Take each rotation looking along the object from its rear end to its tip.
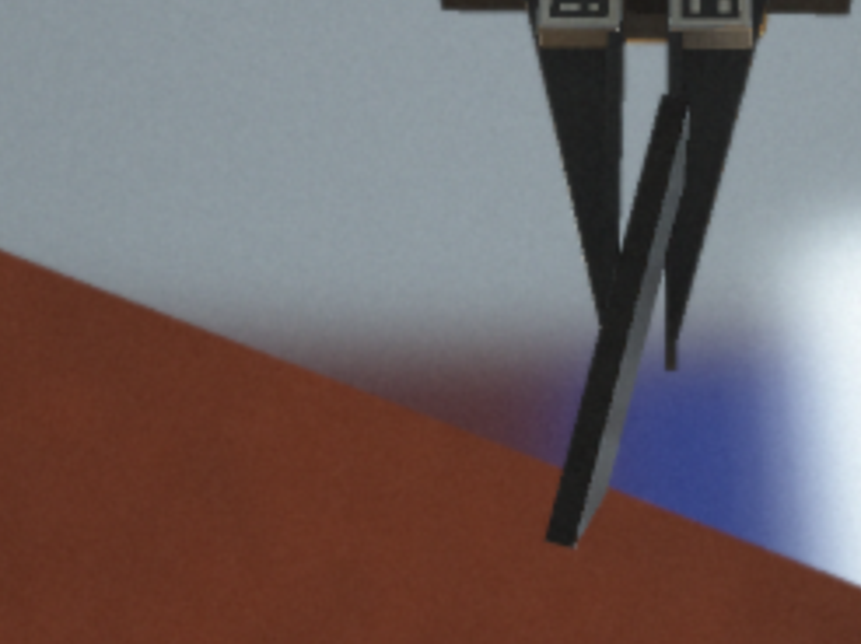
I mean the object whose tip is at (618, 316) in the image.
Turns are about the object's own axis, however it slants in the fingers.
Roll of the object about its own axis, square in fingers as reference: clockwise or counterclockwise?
counterclockwise
